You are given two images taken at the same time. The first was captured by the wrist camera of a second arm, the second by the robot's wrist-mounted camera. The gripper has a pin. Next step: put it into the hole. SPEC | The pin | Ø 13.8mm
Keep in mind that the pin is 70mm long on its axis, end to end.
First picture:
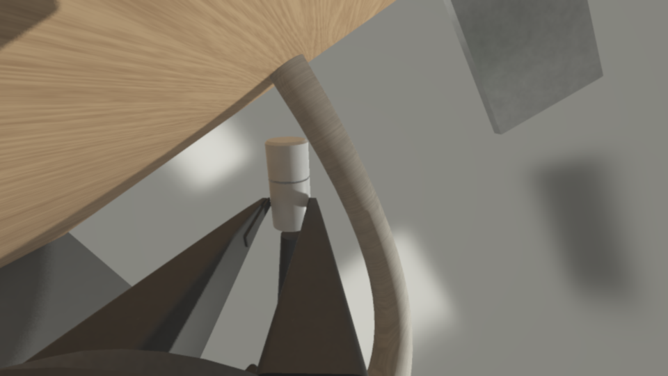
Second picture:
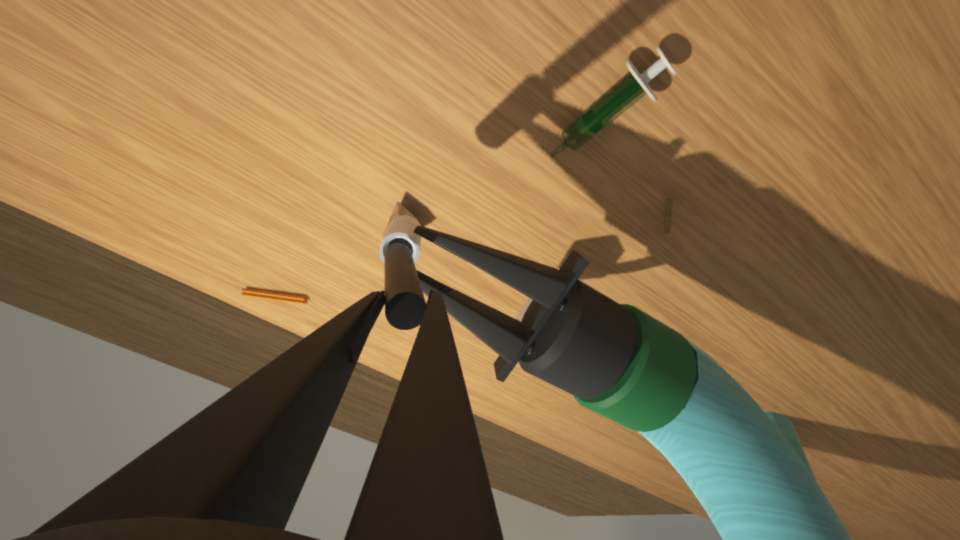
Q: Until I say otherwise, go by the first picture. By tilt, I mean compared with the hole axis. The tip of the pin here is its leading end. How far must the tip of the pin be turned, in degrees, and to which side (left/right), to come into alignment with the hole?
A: 7 degrees, left
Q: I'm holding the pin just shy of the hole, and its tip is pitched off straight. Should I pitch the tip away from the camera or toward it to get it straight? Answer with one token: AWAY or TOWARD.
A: TOWARD
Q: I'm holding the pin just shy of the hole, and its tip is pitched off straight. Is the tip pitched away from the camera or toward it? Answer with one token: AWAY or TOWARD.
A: AWAY
